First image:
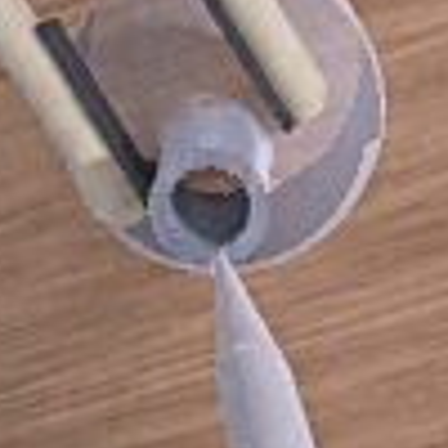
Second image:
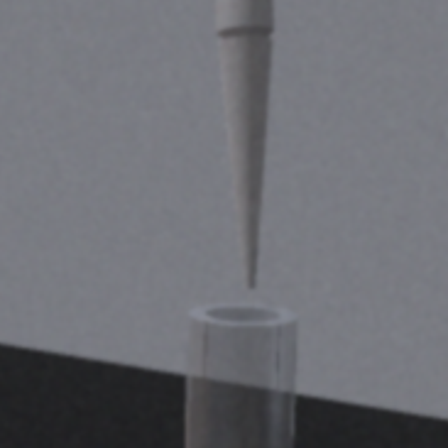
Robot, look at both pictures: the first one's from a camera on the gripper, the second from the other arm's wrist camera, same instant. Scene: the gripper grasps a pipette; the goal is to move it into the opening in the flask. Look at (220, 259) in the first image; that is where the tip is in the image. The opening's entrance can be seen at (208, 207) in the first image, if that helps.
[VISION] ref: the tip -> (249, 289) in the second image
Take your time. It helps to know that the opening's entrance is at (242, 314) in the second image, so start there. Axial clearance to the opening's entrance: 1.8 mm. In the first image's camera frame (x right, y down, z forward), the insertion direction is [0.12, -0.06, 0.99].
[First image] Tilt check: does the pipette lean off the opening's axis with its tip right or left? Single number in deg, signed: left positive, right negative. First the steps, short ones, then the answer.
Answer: Tip at (220, 259)
30 mm back along its center line: (258, 399)
If it were straight, that would be at (214, 342)
The difference has a component of 44.1 px right
At about 13.47 px/mm, that's 44.1 / 13.47 = 3.3 mm
Its tail end leans asin(3.3 / 30) = 6° that way, so its tip points left
Answer: 6
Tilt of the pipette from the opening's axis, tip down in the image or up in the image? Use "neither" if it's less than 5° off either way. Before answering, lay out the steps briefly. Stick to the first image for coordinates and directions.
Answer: Tip at (220, 259)
30 mm back along its center line: (258, 399)
If it were straight, that would be at (214, 342)
The difference has a component of 57.8 px down in the image
At about 13.17 px/mm, that's 57.8 / 13.17 = 4.4 mm
Its tail end leans asin(4.4 / 30) = 8° that way, so its tip points up in the image
Answer: Up
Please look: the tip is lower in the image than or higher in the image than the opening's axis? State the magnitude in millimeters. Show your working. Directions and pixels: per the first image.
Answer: Tip at (220, 259), opening at (208, 207)
Gap along the axis ≈ 1.8 mm
Pushed straight in, it lands at (220, 255)
Its miss has a component of 47.4 px down in the image
Scale that way ≈ 11.02 px/mm
Offset = 47.4 / 11.02 = 4.3 mm
Answer: 4.3 mm lower
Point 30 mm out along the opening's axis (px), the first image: (201, 279)
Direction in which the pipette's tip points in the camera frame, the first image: [0.01, -0.21, 0.98]
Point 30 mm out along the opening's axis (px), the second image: (252, 9)
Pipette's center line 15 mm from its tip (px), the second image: (247, 145)
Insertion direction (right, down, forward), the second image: [0.00, 0.99, 0.17]
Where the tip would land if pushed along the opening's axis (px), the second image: (249, 305)
